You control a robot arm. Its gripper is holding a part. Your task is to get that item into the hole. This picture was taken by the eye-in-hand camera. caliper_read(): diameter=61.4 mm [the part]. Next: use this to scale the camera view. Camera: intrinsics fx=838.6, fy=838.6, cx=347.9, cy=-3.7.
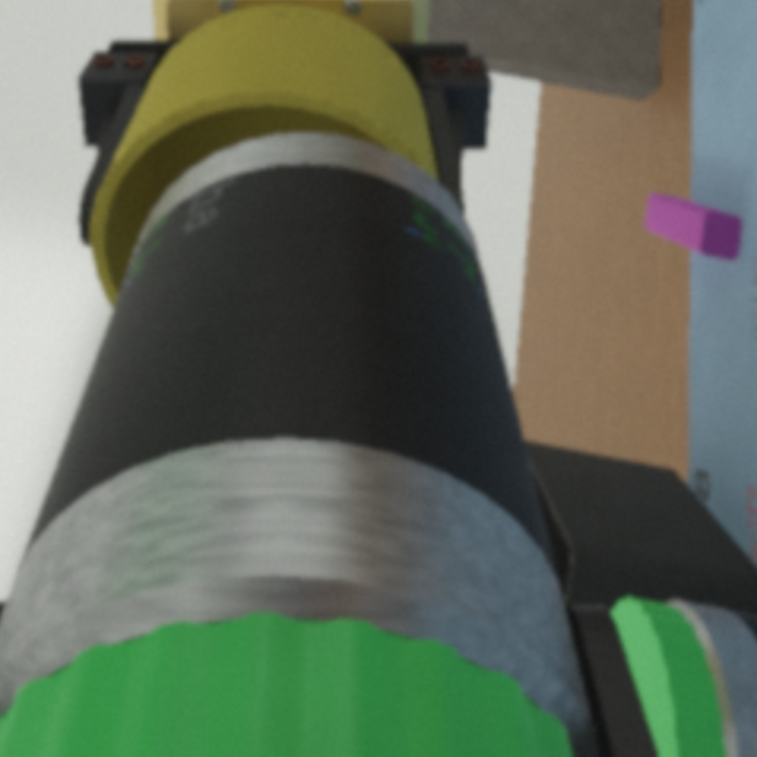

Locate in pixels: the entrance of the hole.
[270, 252]

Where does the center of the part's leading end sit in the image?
[308, 277]

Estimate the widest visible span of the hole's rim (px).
331 px

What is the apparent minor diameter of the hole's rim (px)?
274 px

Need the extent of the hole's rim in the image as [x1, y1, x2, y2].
[104, 106, 434, 380]

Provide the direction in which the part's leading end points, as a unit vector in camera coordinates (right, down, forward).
[-0.01, -0.35, 0.94]

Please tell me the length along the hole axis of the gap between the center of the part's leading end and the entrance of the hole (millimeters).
11.6 mm

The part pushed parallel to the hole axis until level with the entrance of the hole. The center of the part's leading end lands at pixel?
[310, 237]

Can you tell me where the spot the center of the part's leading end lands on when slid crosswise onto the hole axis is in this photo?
[266, 293]

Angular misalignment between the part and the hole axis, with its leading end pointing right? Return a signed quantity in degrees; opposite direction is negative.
0

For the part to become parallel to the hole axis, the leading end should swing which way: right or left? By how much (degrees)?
0°

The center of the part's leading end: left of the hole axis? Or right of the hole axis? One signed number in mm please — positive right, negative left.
7.5

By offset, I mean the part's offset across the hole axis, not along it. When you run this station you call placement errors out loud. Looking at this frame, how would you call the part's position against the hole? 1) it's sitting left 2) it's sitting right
2

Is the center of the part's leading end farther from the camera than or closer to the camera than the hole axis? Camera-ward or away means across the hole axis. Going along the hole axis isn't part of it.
Closer

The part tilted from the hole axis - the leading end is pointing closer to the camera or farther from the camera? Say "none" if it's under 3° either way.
none
